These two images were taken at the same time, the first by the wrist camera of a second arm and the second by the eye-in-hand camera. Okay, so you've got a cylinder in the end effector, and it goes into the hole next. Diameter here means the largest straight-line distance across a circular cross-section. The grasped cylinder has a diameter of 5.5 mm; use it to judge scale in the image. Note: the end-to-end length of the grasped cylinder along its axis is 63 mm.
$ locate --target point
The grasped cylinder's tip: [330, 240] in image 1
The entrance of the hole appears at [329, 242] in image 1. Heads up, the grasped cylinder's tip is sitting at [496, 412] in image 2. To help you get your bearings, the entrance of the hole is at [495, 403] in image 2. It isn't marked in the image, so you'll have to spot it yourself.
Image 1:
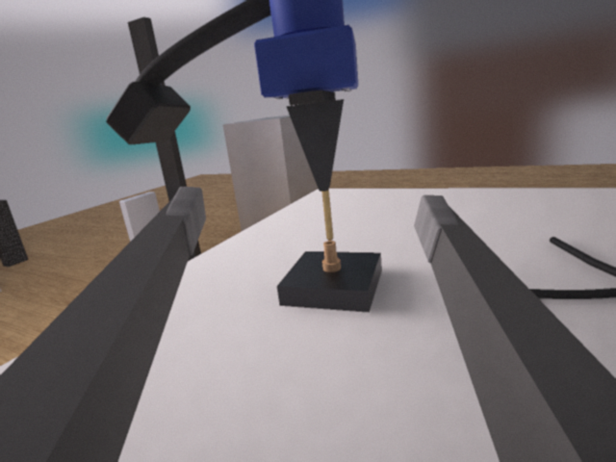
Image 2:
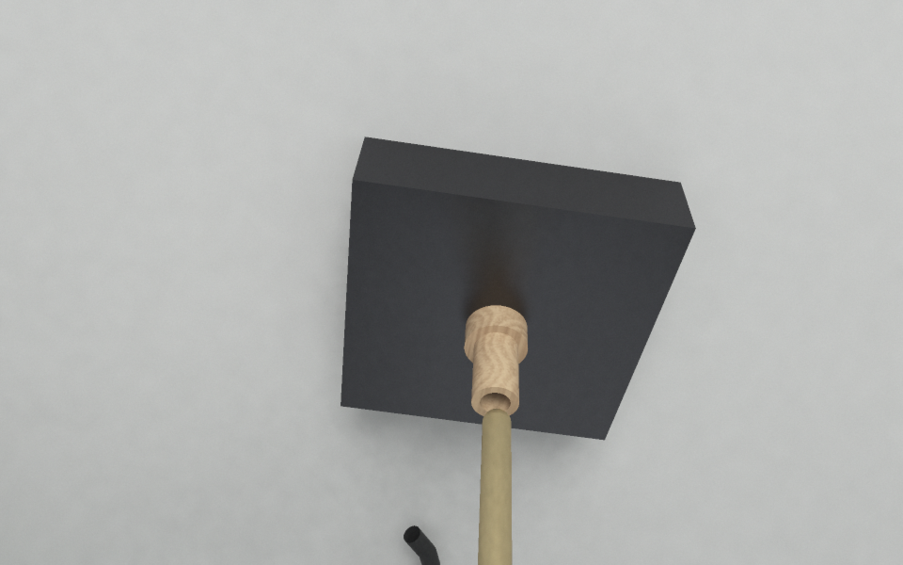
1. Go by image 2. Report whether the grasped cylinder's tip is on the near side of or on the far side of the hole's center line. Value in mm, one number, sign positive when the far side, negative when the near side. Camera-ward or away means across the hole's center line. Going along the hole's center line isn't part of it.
1
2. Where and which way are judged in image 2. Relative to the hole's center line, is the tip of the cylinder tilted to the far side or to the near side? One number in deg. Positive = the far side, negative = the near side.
0.0
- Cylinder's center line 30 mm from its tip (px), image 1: [326, 201]
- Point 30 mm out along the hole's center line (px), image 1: [325, 204]
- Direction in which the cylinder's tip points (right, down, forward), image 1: [0.12, 0.95, 0.31]
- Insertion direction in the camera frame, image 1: [0.12, 0.95, 0.30]
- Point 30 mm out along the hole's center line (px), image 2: [493, 544]
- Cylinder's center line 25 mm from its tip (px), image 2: [495, 528]
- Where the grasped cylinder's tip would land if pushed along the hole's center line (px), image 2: [496, 405]
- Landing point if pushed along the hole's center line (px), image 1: [330, 242]
